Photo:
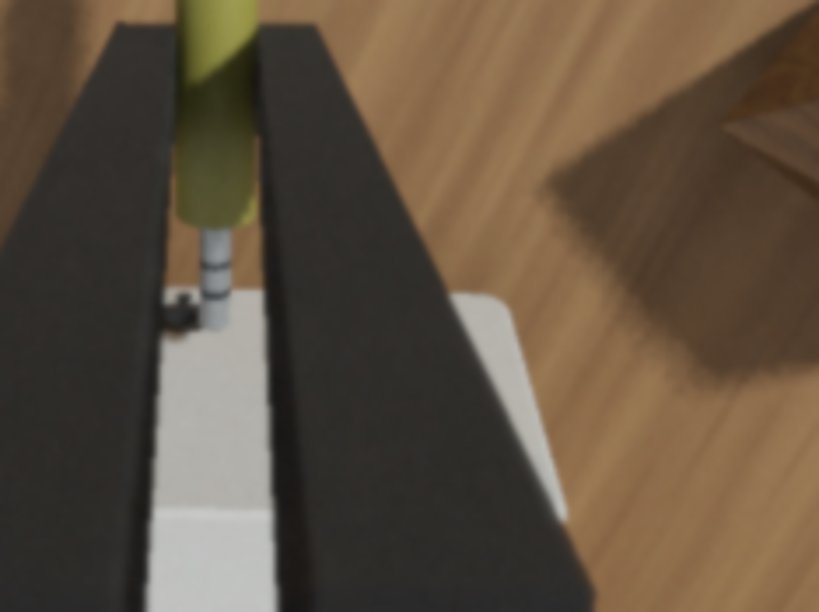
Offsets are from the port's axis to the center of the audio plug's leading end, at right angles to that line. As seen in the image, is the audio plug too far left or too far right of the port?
Too far right
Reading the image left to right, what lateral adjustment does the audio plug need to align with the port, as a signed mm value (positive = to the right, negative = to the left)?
-3.8 mm
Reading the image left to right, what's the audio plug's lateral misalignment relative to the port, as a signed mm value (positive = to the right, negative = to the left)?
+3.8 mm
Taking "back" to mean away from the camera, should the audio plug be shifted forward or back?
back
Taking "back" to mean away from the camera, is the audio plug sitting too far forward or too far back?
too far forward
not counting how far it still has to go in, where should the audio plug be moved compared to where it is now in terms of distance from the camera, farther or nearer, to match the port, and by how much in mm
farther, 9.9 mm
